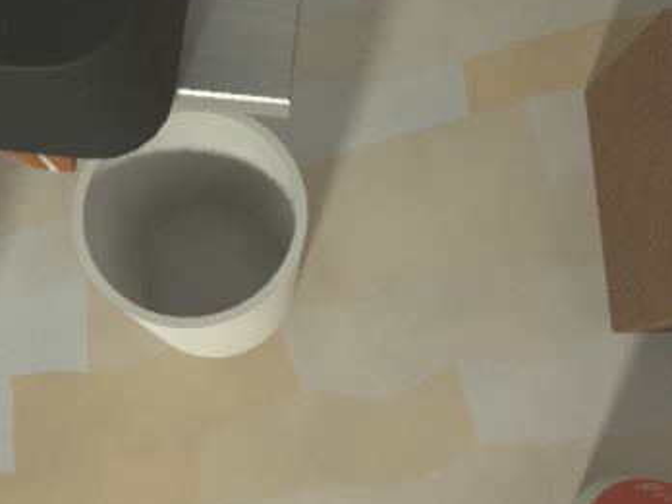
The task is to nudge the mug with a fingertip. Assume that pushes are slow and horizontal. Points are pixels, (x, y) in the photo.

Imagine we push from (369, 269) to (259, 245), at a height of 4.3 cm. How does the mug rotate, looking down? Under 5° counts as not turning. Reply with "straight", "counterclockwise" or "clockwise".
straight
